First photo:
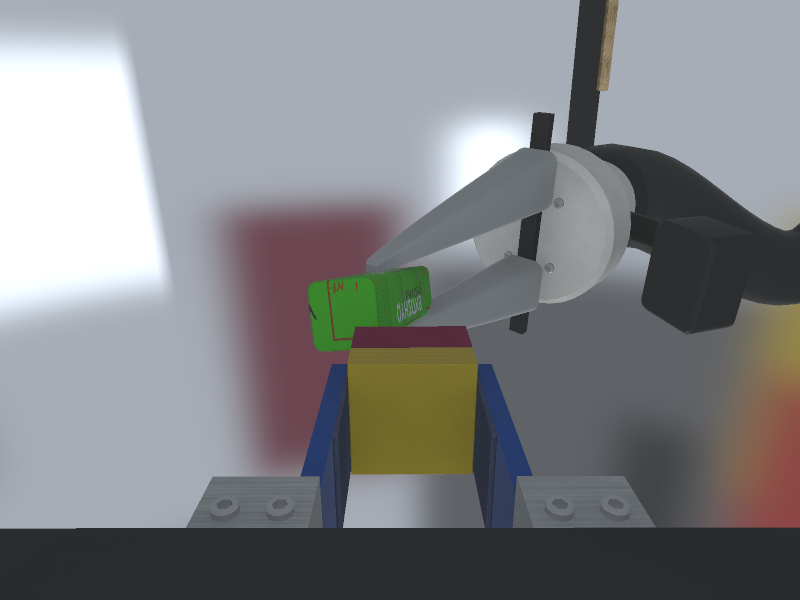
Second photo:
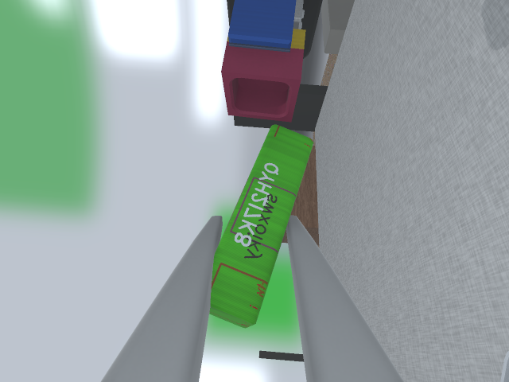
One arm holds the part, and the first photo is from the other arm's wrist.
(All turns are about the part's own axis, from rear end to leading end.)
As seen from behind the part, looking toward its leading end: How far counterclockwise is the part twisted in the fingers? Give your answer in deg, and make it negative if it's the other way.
-12
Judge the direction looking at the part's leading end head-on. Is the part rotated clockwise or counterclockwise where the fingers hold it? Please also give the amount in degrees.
counterclockwise, 12 degrees
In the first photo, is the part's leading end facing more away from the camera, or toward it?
toward
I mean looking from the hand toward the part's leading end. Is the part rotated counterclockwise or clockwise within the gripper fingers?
clockwise
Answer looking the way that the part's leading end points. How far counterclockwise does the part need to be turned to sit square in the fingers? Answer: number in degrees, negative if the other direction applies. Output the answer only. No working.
12
